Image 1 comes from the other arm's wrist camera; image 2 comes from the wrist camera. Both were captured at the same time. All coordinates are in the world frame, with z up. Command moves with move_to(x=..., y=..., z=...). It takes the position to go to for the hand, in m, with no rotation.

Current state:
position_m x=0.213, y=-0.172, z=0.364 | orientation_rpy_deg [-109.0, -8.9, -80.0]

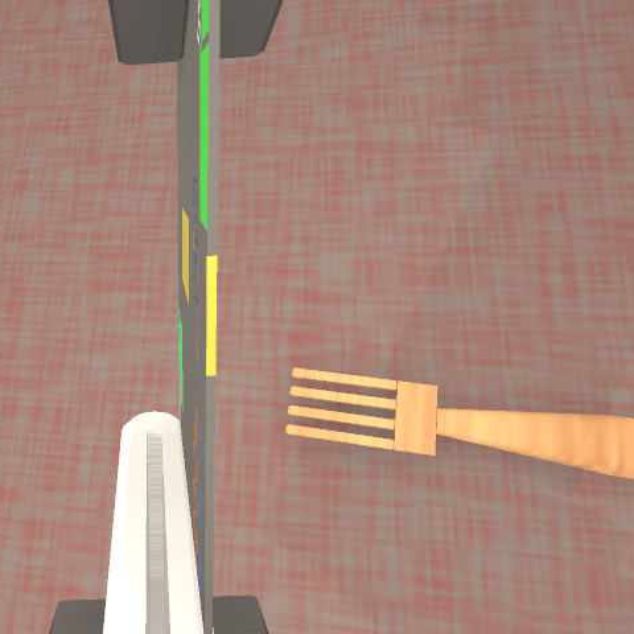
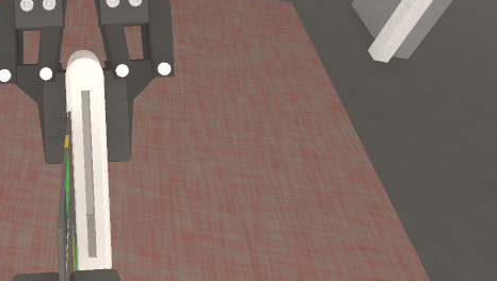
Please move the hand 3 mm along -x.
move_to(x=0.210, y=-0.172, z=0.364)

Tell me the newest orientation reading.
[-109.0, -8.9, -80.0]
